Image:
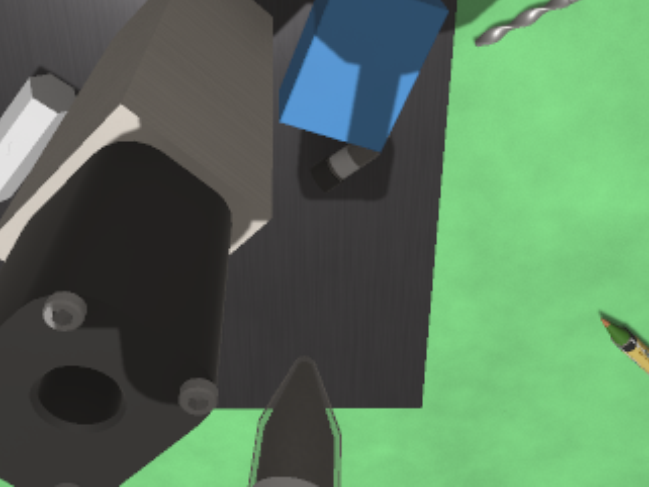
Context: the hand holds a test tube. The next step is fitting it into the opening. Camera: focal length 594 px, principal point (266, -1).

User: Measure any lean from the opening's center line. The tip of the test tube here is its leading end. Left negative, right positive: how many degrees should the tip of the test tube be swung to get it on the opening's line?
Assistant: -8°

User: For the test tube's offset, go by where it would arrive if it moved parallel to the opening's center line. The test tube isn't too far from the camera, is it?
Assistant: No, it isn't.

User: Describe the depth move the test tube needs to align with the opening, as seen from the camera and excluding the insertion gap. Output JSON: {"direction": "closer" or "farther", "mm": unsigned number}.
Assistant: {"direction": "farther", "mm": 24.4}

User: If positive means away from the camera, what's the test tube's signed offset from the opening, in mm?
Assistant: -24.4 mm

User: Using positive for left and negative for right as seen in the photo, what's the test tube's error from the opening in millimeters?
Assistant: -36.3 mm
